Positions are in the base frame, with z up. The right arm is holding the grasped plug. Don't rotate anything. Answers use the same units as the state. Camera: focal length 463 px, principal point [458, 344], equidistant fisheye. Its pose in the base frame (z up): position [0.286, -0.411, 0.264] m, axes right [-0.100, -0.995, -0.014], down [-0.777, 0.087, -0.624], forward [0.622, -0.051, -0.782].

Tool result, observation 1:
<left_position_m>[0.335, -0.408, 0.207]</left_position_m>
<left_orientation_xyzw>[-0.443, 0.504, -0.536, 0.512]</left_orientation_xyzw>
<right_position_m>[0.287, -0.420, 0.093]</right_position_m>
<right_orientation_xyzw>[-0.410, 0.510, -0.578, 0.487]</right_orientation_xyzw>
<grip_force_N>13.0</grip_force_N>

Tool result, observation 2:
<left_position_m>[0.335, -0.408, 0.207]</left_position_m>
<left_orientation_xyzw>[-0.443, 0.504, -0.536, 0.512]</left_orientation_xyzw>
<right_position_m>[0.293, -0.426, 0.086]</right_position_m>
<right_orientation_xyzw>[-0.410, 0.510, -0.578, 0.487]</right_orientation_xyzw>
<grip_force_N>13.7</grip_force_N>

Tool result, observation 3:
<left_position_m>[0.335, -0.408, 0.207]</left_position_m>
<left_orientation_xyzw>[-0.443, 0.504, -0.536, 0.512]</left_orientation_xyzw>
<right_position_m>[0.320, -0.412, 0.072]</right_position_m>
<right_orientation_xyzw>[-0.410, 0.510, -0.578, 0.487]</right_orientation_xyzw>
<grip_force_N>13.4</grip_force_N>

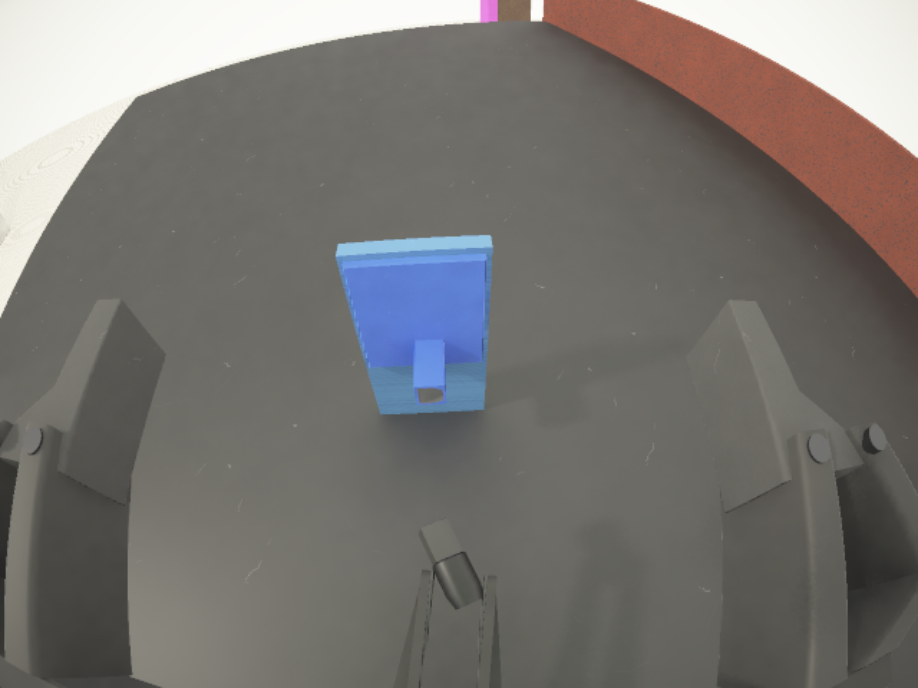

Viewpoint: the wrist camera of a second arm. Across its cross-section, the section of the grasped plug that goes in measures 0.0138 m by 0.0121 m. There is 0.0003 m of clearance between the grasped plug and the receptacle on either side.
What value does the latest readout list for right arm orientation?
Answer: [-0.410, 0.510, -0.578, 0.487]
